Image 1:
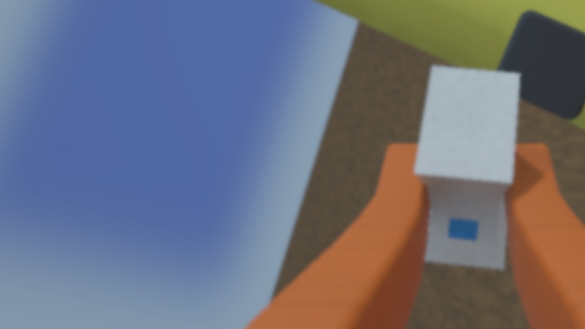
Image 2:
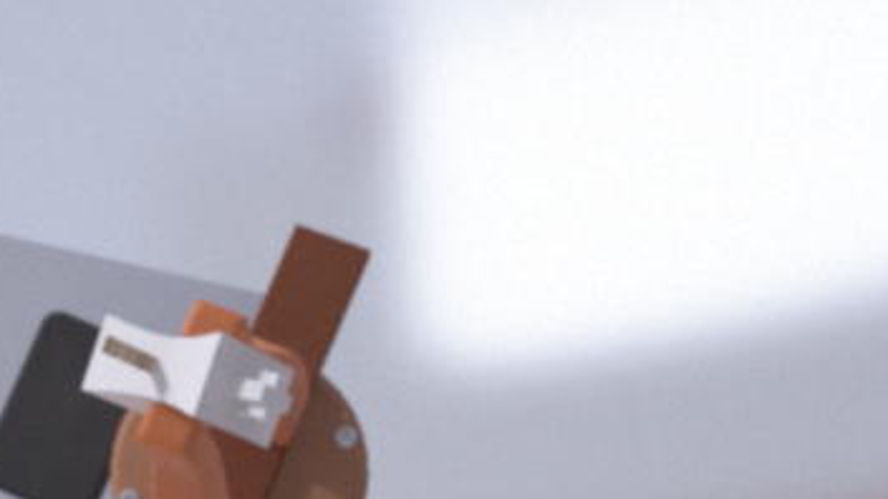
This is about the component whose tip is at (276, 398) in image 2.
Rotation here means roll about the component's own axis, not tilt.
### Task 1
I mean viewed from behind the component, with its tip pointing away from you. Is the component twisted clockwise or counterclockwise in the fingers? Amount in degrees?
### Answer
Clockwise, 6°
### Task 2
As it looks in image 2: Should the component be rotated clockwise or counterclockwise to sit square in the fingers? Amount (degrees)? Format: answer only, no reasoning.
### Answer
Clockwise, 6°
